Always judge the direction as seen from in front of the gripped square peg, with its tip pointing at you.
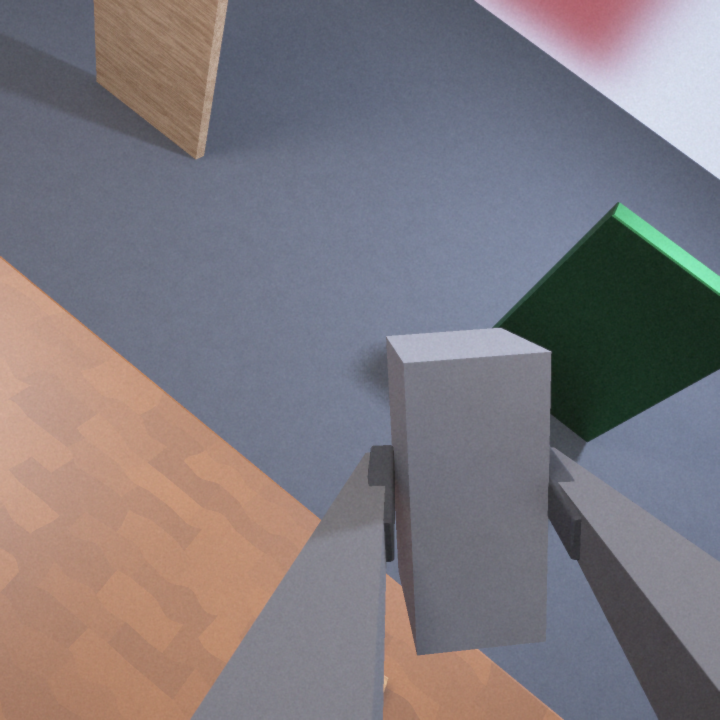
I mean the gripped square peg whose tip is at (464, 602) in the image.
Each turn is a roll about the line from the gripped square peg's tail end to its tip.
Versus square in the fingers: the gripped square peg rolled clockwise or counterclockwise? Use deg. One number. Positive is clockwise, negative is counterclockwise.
+8
